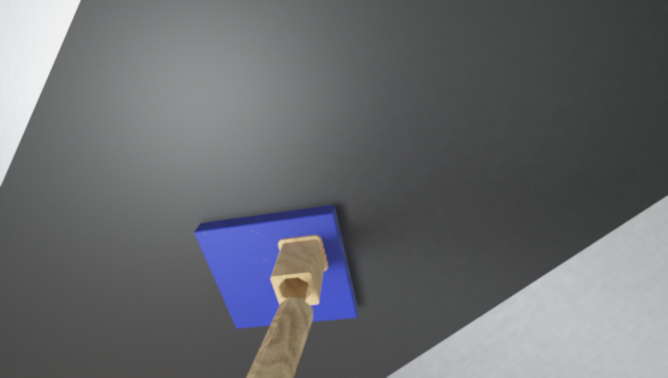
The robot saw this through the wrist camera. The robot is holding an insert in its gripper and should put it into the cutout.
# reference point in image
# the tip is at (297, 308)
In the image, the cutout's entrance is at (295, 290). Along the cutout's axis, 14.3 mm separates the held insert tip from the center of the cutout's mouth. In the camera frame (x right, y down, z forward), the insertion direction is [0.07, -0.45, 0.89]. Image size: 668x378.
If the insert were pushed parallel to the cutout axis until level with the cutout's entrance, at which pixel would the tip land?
(302, 286)

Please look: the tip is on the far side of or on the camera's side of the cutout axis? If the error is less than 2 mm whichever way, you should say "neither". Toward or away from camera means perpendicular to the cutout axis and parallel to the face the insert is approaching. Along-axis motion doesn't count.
camera's side

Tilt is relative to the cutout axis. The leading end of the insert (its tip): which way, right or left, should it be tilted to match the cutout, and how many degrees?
Left, 7.3°

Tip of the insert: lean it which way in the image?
Left

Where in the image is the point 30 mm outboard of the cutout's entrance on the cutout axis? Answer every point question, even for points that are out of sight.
(282, 341)

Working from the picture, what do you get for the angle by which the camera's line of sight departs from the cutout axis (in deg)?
44.0

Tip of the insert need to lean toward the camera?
No

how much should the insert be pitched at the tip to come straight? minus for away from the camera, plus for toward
-1.8°

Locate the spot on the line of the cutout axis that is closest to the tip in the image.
(289, 312)

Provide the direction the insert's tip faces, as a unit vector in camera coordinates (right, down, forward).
[0.20, -0.45, 0.87]

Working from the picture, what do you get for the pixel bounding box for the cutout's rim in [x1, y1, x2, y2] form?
[279, 278, 311, 302]

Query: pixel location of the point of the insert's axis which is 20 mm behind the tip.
(283, 345)
